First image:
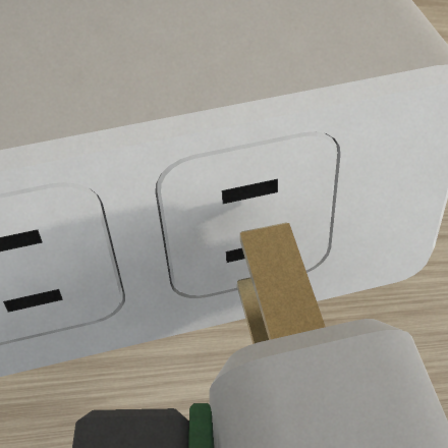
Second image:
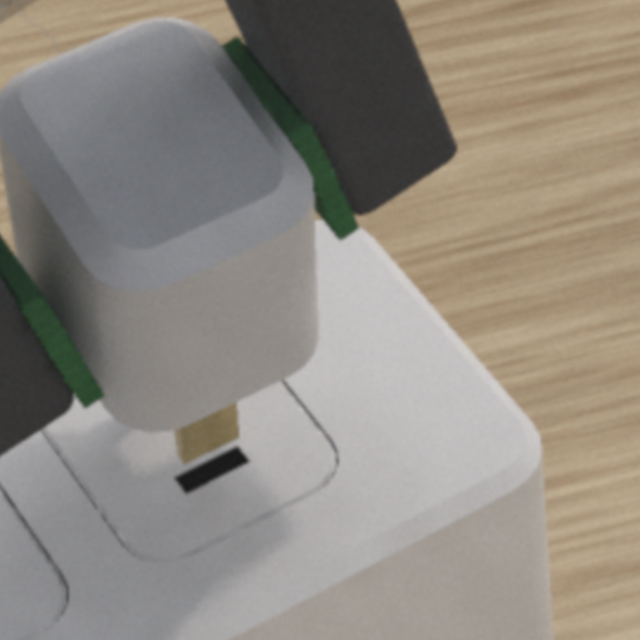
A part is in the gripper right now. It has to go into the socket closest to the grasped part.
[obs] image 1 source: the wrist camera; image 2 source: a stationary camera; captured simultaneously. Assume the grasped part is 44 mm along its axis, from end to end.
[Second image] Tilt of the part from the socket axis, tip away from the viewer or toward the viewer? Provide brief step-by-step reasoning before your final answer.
If it were straight, the part would be seen about 42° from end-on
It's seen about 34° from end-on
Its back end leans 42 - 34 = 8° toward the viewer, so its tip points away from the viewer
Final answer: Away
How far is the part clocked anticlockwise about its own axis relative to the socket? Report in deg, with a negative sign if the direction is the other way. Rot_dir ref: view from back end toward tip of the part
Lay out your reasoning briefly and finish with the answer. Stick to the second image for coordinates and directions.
Across its tip, its midline runs from [151, 415] to [206, 389]
Matched to the socket, that would run from [151, 416] to [206, 388]
So it's rolled about 1° clockwise
Final answer: -1
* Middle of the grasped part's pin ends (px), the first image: [260, 253]
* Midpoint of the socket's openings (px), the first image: [251, 222]
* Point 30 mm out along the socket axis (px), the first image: [326, 436]
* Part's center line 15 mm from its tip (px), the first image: [294, 363]
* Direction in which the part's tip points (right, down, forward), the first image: [-0.23, -0.77, 0.60]
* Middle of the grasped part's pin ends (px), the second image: [179, 402]
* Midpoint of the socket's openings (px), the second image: [182, 430]
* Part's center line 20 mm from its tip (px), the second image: [166, 287]
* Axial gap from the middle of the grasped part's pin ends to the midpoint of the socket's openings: 4.9 mm
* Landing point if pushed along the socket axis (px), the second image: [184, 433]
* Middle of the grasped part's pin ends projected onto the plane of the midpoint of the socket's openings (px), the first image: [250, 225]
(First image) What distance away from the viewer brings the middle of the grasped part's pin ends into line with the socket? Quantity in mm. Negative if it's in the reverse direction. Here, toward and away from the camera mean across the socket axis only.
-0.5
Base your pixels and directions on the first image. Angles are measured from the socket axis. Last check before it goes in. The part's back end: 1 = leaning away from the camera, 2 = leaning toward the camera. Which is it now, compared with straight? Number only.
1
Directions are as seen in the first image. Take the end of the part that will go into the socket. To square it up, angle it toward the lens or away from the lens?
Away from the lens
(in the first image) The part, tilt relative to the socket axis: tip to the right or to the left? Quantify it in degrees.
Right, 2 deg
